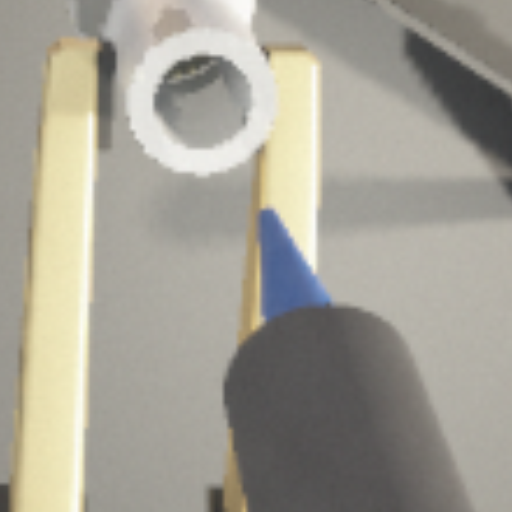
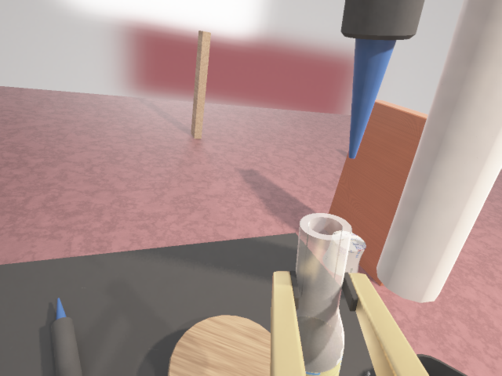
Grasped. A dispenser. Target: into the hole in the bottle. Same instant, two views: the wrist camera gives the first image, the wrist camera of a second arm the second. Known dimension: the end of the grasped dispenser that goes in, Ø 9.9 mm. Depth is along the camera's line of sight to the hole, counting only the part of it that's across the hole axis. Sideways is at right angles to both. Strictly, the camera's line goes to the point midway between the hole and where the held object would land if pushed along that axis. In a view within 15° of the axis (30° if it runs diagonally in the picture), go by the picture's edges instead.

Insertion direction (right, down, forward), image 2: [-0.01, 0.91, 0.42]
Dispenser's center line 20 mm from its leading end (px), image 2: (365, 91)
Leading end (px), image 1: (267, 214)
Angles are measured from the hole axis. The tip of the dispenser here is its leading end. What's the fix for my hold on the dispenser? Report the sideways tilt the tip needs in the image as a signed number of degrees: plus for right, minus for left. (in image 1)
-3°
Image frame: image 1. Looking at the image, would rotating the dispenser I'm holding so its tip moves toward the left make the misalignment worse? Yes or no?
No
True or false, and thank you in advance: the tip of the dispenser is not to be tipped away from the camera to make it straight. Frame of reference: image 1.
False
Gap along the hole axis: 27 mm
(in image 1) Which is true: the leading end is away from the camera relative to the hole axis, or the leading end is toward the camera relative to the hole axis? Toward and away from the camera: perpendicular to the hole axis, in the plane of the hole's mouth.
Away
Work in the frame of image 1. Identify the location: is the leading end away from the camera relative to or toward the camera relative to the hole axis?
Away
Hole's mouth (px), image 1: (202, 102)
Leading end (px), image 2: (351, 157)
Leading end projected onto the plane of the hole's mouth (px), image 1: (234, 137)
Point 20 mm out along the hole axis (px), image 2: (332, 174)
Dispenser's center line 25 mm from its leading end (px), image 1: (304, 334)
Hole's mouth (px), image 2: (325, 225)
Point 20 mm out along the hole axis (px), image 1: (223, 153)
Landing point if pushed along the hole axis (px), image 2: (340, 232)
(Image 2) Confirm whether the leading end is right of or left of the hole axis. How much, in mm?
Right, 5 mm
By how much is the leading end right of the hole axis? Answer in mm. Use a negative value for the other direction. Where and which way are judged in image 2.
5
